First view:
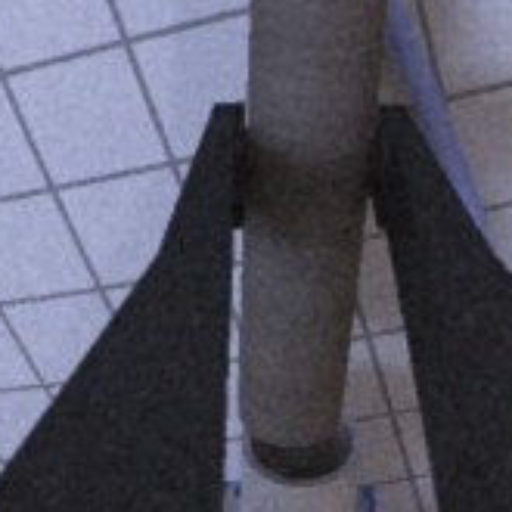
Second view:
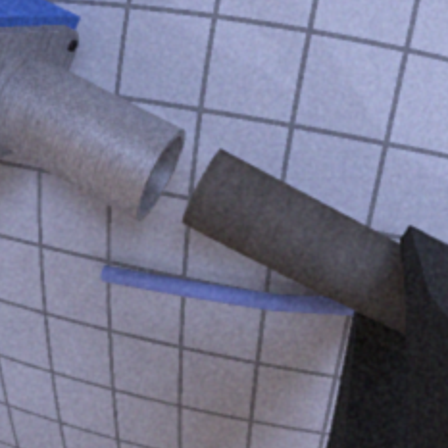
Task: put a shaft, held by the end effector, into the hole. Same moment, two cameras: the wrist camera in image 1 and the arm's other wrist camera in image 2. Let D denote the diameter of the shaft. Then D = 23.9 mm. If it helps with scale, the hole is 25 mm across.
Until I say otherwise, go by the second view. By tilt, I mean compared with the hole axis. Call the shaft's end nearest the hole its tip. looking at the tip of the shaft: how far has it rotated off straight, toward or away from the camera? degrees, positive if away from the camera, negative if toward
-2°
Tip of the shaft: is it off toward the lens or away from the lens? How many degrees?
Toward the lens, 2°
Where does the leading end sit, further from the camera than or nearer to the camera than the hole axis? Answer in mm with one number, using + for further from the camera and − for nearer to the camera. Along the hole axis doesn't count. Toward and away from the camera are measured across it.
-2.3
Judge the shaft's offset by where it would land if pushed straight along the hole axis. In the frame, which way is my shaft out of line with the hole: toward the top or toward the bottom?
top
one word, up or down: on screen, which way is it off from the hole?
up
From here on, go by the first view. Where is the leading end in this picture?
(289, 409)
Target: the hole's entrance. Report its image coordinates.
(301, 440)
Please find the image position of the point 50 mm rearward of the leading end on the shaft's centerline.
(303, 232)
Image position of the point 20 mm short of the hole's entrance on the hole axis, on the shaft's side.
(305, 383)
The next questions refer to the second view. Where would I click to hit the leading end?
(201, 185)
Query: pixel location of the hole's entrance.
(161, 175)
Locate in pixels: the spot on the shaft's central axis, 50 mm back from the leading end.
(354, 265)
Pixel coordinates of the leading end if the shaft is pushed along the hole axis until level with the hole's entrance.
(164, 166)
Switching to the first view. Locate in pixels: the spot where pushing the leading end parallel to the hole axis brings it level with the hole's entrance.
(287, 443)
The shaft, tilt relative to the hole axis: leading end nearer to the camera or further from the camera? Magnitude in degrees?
nearer, 1 degree
